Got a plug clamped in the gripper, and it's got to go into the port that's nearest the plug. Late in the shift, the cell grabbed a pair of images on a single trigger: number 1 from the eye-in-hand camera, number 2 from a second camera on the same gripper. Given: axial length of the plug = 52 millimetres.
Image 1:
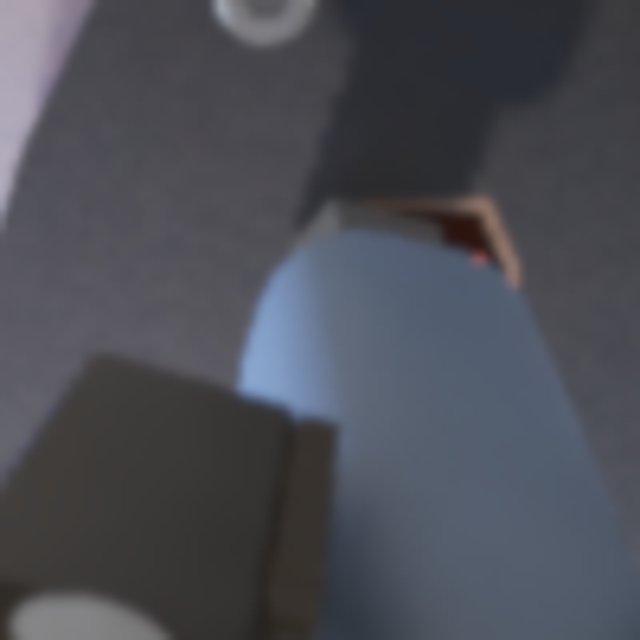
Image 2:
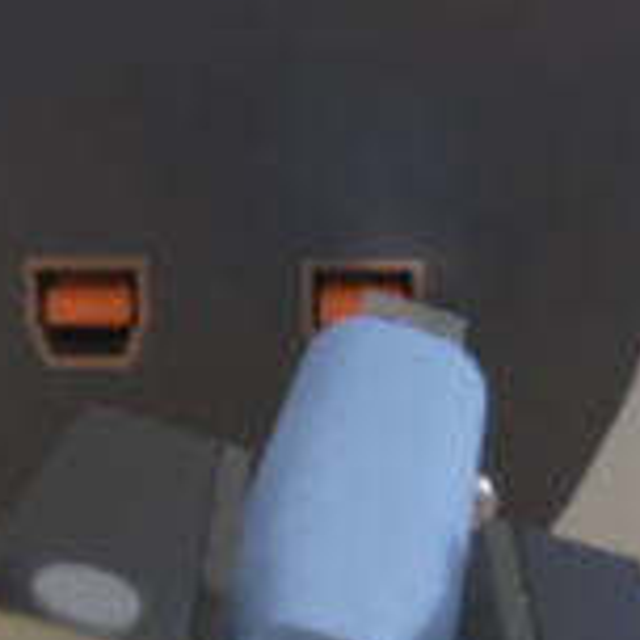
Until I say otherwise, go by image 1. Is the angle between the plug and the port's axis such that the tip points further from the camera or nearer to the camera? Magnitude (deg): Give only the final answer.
further, 1.1°
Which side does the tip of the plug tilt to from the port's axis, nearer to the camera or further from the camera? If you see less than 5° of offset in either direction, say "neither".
neither
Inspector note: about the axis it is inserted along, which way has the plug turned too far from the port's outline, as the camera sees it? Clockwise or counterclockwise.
clockwise
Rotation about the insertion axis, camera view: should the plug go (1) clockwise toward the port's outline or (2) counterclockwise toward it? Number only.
2
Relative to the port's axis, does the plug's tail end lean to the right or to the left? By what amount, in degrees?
right, 7.2°
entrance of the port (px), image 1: (426, 279)
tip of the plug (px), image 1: (364, 275)
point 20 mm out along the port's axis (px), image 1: (419, 429)
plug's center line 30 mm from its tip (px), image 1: (429, 516)
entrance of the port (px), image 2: (362, 313)
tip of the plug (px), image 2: (403, 345)
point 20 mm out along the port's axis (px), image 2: (367, 406)
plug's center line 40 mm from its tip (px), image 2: (339, 584)
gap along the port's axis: 3.4 mm
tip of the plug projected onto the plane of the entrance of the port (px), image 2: (401, 331)
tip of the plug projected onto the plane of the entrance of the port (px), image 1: (367, 253)
